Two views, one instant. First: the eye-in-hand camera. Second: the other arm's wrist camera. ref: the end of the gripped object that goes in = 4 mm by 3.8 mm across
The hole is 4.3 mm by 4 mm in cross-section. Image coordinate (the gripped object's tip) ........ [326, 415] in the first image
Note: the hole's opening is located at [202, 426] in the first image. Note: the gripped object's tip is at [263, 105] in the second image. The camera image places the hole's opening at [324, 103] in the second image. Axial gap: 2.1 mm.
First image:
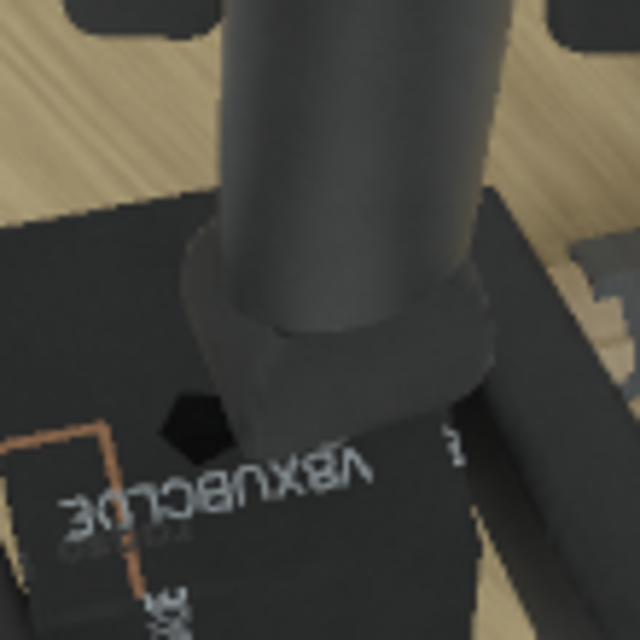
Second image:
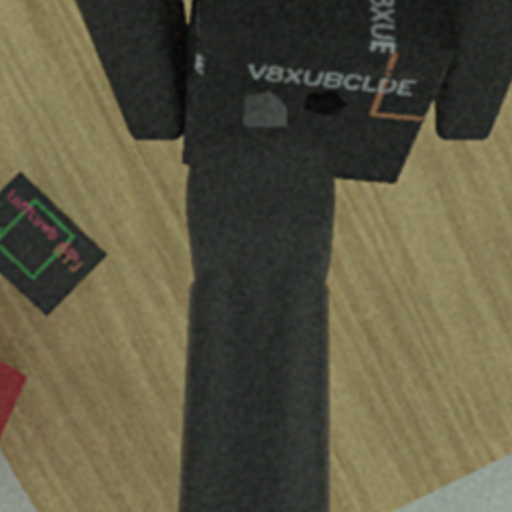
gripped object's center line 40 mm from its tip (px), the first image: [367, 30]
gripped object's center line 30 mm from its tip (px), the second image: [257, 396]
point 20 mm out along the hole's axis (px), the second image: [327, 292]
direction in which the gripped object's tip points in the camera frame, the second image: [0.00, -0.90, 0.43]
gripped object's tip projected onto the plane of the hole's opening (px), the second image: [263, 86]
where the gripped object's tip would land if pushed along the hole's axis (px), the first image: [326, 433]

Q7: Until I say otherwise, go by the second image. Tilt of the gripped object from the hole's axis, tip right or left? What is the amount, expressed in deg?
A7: right, 1°

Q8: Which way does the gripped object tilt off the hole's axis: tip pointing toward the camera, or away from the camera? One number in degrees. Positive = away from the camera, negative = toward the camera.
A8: +5

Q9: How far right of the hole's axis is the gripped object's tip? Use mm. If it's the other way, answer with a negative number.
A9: -5.7

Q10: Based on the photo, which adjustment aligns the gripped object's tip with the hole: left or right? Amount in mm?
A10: right, 5.7 mm

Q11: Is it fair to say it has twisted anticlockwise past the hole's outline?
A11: Yes

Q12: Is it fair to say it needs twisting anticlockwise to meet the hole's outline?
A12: No

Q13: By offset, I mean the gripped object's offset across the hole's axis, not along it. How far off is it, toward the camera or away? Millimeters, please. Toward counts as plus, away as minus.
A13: +2.6 mm

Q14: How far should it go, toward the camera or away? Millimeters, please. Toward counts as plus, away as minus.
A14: -2.6 mm

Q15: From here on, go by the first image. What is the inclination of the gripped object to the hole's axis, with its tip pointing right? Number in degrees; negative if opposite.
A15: -2

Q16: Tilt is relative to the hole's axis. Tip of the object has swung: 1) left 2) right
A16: 1
